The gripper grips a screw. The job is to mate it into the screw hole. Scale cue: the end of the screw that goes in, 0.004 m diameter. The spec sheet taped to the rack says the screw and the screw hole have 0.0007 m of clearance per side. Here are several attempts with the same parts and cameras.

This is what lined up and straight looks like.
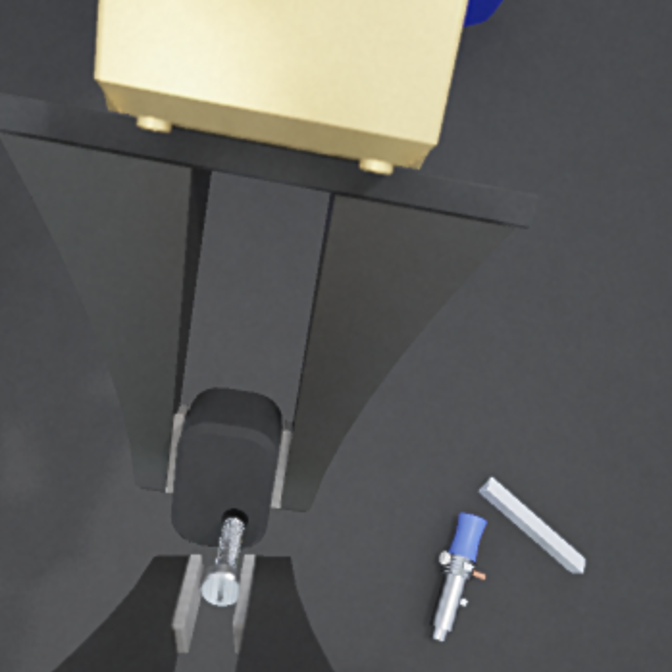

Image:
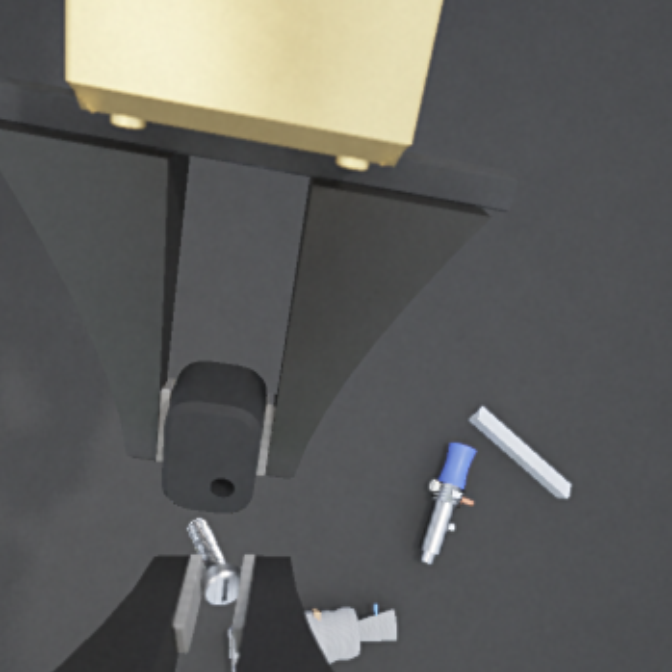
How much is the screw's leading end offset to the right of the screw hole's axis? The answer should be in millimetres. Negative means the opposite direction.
-3.4
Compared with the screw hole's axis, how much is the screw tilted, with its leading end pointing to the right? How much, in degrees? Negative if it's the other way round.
-22
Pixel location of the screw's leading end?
[197, 526]
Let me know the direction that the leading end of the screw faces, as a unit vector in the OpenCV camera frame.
[-0.41, -0.50, 0.77]
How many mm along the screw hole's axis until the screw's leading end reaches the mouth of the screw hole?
12.4 mm

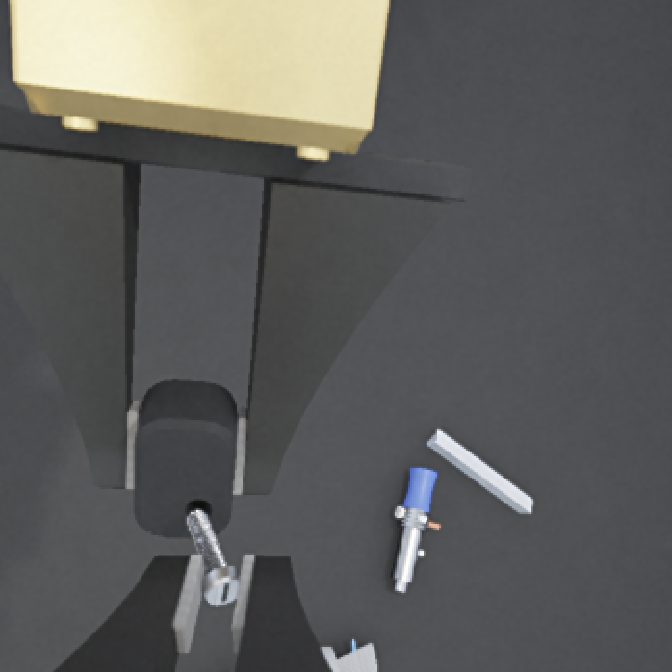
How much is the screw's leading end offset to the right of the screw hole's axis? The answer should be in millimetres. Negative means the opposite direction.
-0.4
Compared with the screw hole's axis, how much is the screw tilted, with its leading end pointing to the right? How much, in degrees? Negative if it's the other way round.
-19
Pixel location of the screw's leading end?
[196, 517]
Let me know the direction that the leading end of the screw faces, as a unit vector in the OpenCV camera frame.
[-0.41, -0.63, 0.66]
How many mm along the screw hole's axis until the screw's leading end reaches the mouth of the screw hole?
5.0 mm

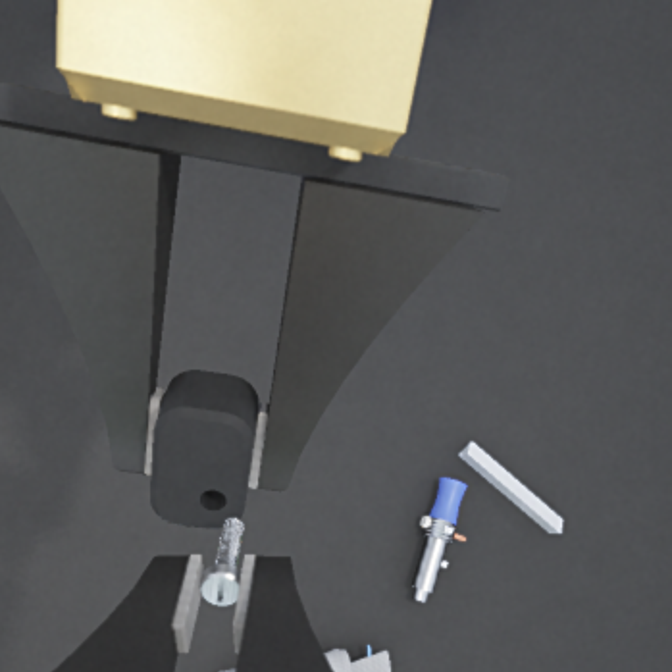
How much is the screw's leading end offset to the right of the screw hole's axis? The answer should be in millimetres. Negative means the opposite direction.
4.8
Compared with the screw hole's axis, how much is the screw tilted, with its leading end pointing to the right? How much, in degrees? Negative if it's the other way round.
2
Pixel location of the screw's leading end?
[233, 525]
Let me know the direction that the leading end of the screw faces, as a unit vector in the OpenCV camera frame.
[0.00, -0.50, 0.87]
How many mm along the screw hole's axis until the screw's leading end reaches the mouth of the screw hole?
6.1 mm

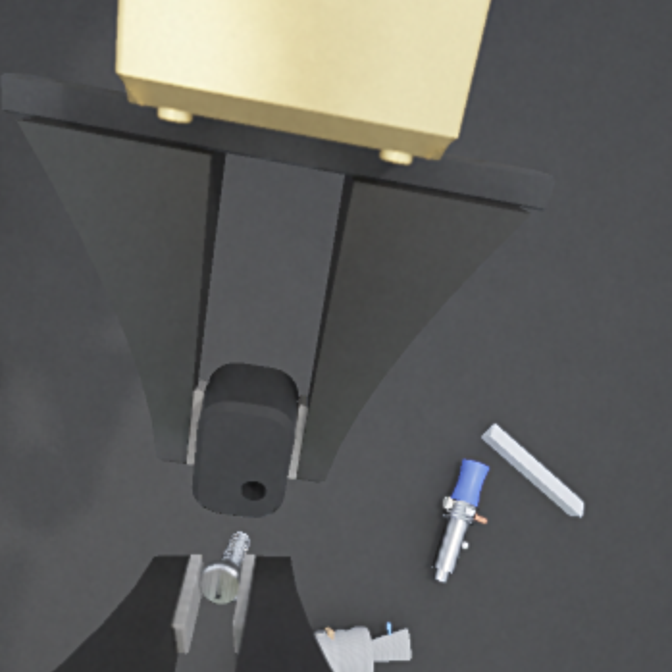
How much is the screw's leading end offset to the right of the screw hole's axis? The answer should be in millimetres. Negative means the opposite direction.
-1.2
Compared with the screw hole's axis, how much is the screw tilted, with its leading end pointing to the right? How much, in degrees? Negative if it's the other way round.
7
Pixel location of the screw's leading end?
[240, 540]
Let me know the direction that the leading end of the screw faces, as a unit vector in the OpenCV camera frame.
[0.08, -0.27, 0.96]
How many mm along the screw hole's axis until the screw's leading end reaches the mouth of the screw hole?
10.9 mm

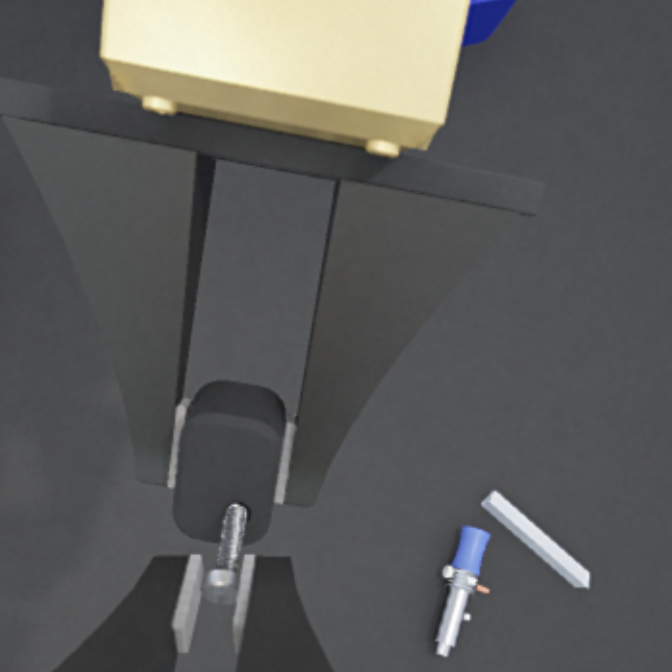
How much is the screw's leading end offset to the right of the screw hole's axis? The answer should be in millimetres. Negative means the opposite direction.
-0.3
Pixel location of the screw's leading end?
[236, 510]
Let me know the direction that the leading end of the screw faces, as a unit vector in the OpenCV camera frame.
[0.06, -0.73, 0.68]
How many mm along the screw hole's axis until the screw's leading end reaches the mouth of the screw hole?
0.7 mm
